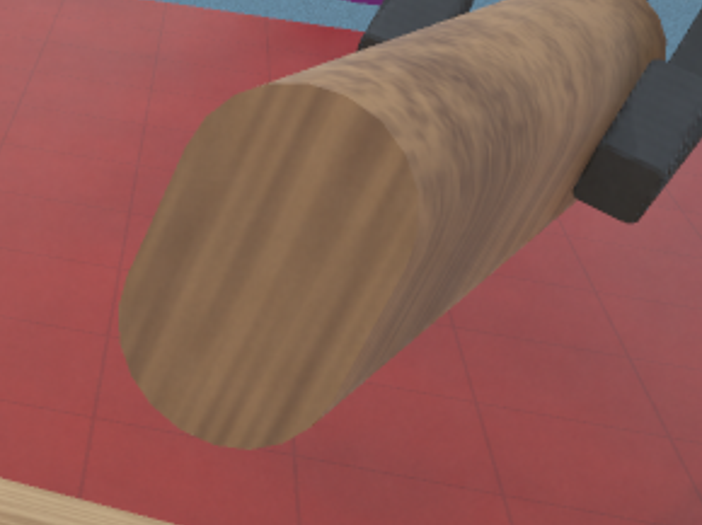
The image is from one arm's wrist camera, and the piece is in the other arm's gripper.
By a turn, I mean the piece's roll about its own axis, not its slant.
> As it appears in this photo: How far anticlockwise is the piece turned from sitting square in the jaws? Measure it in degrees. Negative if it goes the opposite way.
0

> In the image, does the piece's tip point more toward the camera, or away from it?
toward
